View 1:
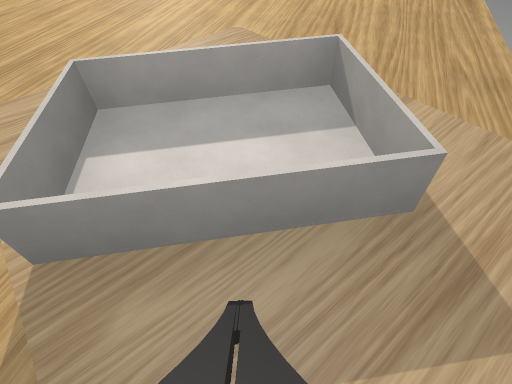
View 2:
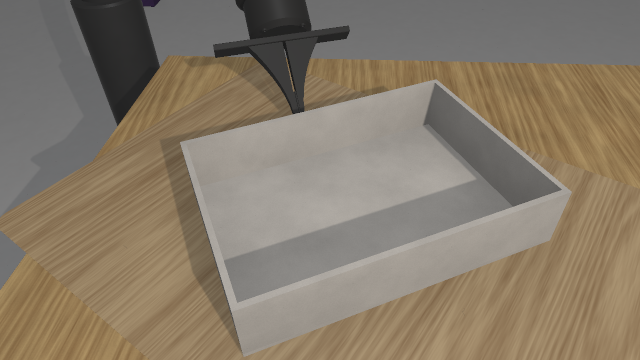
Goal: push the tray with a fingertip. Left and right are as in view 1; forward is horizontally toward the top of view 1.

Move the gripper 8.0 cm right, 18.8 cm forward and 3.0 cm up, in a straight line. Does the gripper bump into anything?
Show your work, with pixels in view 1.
Path of the gripper's tip: (240, 306) to (348, 47)
Height above the table: 1.3 cm to 4.3 cm
After 5.1 cm, a finger hits the tray at (272, 206).
Answer: Yes.

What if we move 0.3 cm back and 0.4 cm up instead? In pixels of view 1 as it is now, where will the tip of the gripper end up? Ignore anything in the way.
(240, 310)

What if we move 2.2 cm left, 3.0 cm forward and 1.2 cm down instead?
(204, 258)
